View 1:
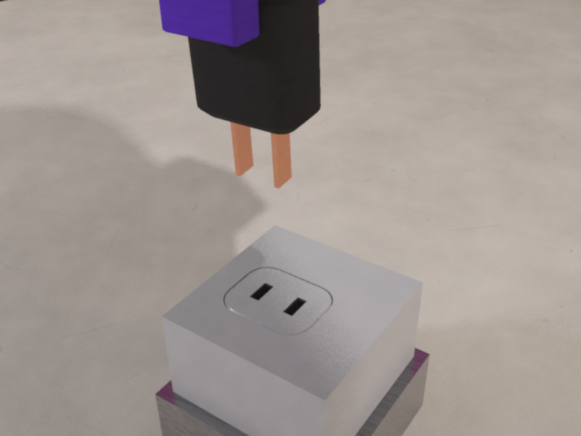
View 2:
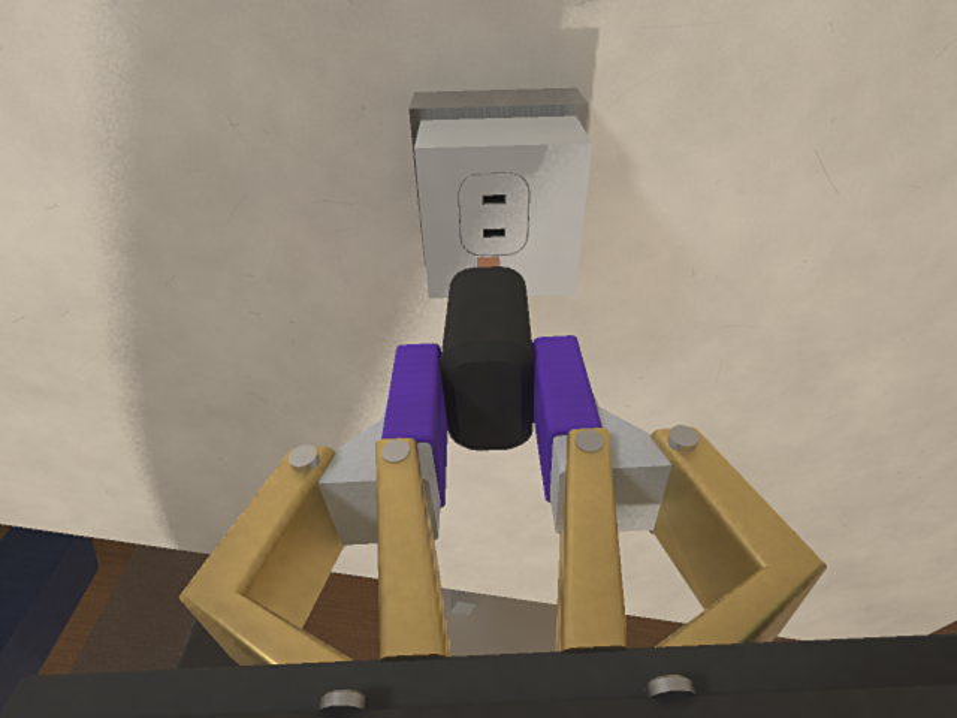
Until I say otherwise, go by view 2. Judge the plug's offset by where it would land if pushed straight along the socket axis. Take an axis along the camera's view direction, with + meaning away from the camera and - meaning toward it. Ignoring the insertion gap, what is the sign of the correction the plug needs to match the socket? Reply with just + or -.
+
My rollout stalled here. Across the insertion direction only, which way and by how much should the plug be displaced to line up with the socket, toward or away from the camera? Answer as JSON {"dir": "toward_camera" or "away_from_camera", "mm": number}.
{"dir": "away_from_camera", "mm": 1.6}
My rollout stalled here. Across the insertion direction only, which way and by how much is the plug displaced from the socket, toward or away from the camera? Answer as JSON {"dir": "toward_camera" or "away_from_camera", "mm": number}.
{"dir": "toward_camera", "mm": 1.6}
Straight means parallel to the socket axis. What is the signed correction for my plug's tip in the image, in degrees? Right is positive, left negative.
-2°
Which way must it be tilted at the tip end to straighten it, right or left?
left
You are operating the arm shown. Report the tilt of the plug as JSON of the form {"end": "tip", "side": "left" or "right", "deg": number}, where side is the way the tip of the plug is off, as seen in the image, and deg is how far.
{"end": "tip", "side": "right", "deg": 2}
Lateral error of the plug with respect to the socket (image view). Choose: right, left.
Left
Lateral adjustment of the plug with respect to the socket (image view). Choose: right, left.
Right
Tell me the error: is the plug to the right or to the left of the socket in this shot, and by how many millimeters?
To the left, 3.2 millimeters
